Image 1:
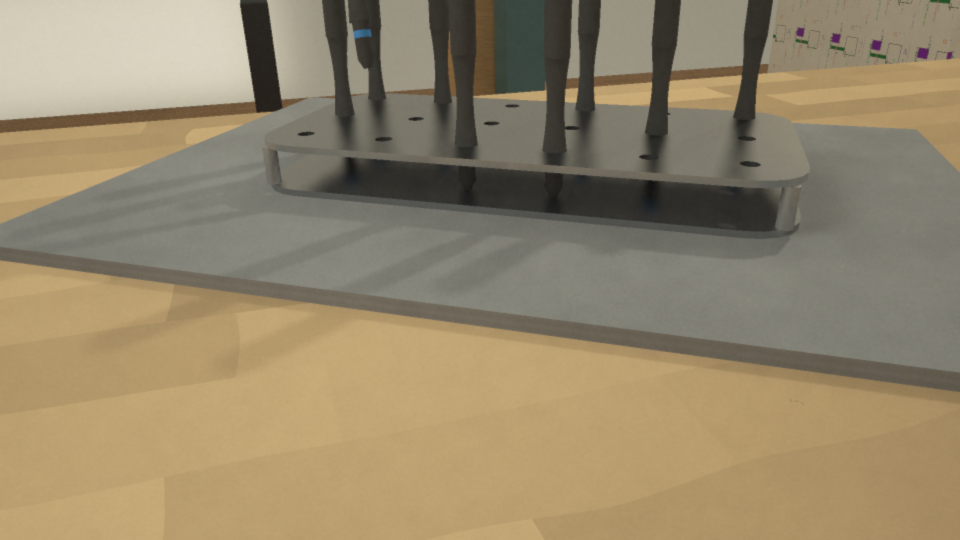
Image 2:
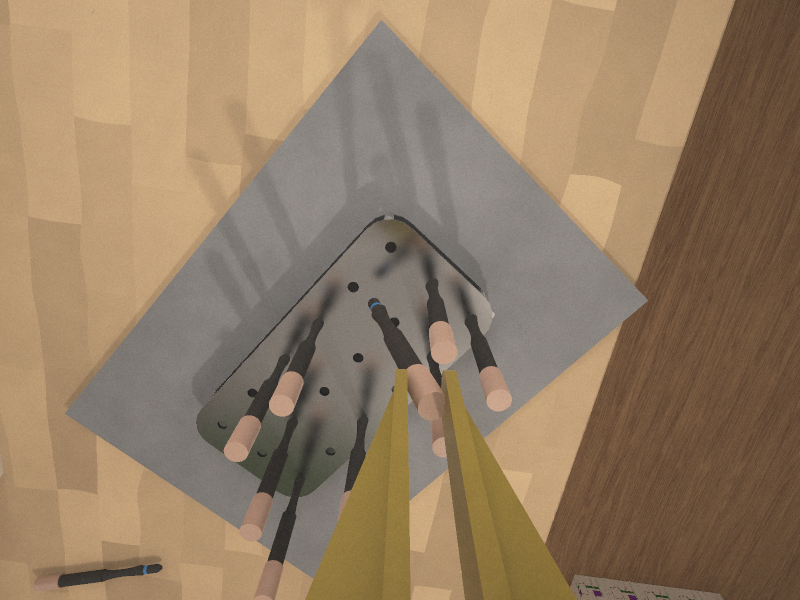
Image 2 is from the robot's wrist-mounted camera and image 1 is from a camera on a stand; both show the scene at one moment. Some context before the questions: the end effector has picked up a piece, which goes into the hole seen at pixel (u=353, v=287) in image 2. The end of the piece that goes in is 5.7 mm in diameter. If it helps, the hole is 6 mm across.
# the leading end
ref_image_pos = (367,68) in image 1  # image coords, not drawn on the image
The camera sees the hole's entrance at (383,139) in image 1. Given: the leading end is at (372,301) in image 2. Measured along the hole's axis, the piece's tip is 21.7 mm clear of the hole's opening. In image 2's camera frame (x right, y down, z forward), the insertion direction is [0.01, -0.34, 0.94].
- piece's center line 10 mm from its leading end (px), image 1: (362,37)
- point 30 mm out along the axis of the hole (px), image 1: (376,47)
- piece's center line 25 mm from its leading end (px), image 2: (383,320)
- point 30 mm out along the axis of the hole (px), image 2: (346,307)
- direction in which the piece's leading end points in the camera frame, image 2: [-0.24, -0.33, 0.91]
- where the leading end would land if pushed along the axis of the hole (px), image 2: (375,287)
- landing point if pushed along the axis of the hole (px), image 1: (373,131)
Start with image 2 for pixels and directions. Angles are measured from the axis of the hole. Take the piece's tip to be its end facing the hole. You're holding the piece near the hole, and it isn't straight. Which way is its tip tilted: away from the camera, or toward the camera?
away
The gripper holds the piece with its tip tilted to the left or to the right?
The tip is tilted to the left.
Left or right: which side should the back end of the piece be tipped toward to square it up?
Left
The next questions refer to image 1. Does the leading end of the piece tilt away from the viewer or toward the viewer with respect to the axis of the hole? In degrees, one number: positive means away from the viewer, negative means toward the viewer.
-13.9
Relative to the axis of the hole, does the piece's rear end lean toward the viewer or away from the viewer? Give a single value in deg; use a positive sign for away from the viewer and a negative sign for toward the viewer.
13.9
